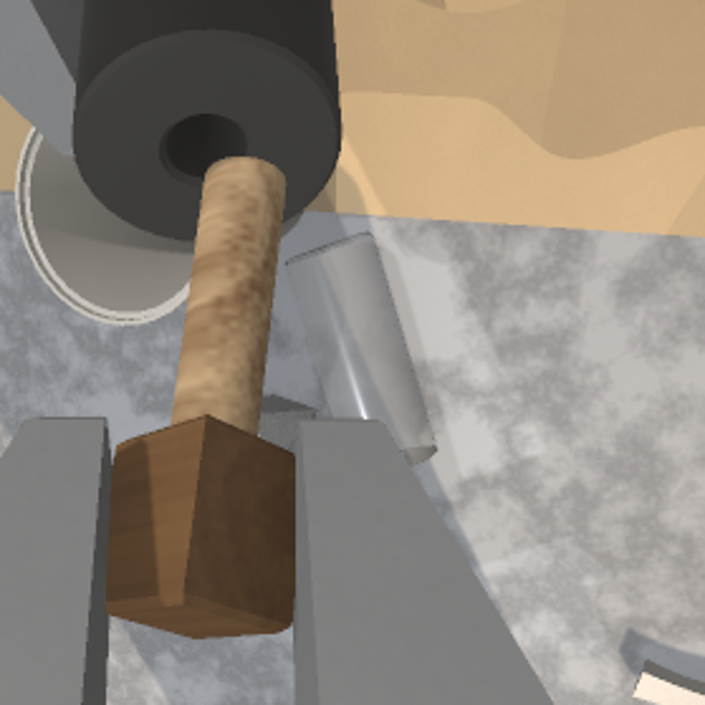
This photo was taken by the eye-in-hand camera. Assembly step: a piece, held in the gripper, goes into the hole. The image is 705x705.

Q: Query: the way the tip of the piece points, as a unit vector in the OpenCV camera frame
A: [0.13, -0.95, 0.28]
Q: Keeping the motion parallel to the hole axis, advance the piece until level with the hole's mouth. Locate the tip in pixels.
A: (244, 119)
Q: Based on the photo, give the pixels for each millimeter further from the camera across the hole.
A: 11.1
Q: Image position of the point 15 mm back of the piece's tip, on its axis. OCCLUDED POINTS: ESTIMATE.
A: (218, 392)
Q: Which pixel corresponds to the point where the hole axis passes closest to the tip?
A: (205, 213)
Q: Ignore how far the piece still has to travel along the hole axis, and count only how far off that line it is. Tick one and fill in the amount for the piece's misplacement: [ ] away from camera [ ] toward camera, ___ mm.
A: Toward camera, 2.7 mm
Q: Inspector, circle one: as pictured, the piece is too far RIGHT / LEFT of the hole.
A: Right
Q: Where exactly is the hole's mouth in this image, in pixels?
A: (206, 151)
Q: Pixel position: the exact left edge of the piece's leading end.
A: (204, 178)
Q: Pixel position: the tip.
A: (245, 181)
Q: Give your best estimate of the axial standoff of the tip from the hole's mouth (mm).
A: 5.8
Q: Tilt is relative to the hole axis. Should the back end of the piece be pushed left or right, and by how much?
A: Right, 7°
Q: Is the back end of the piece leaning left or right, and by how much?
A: Left, 7°
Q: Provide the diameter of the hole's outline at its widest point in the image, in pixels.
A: 82
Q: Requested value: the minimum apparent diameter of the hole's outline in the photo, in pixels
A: 63
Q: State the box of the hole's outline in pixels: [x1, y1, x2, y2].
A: [165, 118, 247, 182]
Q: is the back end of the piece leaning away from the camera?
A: yes
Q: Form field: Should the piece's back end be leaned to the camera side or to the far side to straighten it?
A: The back end should be leaned 12° to the camera side.
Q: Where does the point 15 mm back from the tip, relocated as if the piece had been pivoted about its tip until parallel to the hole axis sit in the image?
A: (248, 368)
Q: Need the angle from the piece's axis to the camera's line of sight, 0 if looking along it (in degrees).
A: 56
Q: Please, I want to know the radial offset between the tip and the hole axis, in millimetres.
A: 3.8
